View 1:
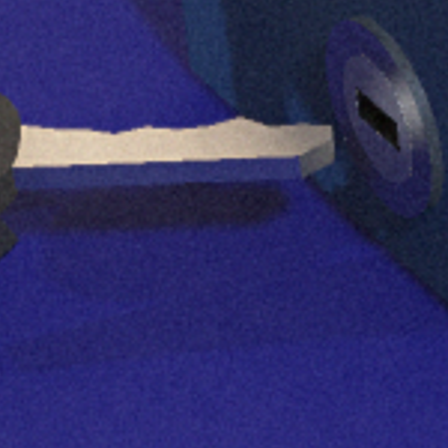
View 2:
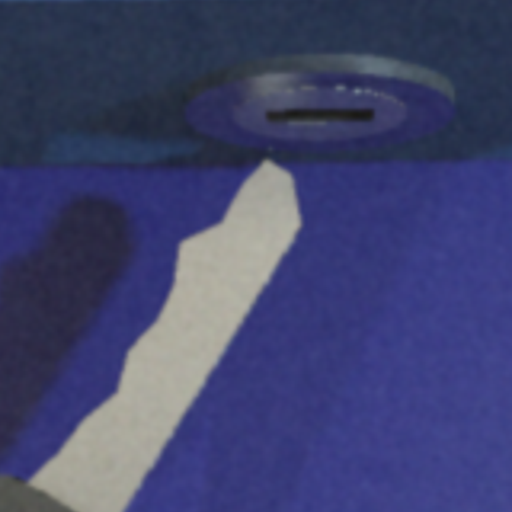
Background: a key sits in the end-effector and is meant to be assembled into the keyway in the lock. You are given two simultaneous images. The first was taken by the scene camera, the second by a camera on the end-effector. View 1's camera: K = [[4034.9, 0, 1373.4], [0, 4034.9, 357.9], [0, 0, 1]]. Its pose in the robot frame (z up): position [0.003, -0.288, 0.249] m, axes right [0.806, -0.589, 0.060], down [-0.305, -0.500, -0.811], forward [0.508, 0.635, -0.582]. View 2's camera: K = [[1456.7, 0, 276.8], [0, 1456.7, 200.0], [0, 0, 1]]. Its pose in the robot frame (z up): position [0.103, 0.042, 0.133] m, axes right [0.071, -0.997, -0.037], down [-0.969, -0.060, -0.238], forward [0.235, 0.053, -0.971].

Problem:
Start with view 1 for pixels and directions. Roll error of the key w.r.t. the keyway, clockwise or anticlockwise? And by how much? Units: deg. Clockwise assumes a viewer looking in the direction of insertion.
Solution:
2.7° clockwise
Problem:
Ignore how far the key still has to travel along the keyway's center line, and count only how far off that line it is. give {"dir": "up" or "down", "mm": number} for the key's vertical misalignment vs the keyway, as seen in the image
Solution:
{"dir": "down", "mm": 0.8}
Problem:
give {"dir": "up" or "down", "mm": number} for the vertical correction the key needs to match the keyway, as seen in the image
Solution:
{"dir": "up", "mm": 0.8}
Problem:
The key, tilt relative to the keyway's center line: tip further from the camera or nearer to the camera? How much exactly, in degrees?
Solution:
27.5° nearer
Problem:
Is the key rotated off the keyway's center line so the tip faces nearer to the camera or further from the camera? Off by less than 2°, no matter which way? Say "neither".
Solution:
nearer
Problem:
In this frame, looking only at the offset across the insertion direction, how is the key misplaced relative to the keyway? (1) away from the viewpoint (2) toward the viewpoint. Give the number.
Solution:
1
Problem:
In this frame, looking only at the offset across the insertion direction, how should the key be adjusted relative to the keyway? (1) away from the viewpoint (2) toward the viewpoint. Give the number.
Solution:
2
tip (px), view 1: (332, 143)
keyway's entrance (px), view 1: (378, 119)
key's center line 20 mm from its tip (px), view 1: (130, 151)
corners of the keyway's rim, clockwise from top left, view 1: (355, 86), (397, 122), (400, 152), (358, 115)
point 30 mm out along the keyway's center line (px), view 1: (102, 214)
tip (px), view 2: (278, 171)
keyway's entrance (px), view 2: (319, 115)
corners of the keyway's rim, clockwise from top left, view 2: (264, 109), (374, 107), (373, 121), (266, 122)
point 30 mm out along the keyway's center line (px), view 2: (324, 506)
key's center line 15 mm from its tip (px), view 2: (178, 330)
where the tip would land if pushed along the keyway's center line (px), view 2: (278, 128)
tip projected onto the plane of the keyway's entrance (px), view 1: (364, 132)
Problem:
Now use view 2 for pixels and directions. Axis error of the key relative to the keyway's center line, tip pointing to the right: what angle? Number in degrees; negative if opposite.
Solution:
32.0
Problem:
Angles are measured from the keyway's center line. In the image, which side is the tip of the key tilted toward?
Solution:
Right
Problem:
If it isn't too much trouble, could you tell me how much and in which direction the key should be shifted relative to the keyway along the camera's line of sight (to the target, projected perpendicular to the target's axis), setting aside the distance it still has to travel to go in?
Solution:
3.4 mm toward the camera
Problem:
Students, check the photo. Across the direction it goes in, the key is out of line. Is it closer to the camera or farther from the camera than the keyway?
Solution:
Farther
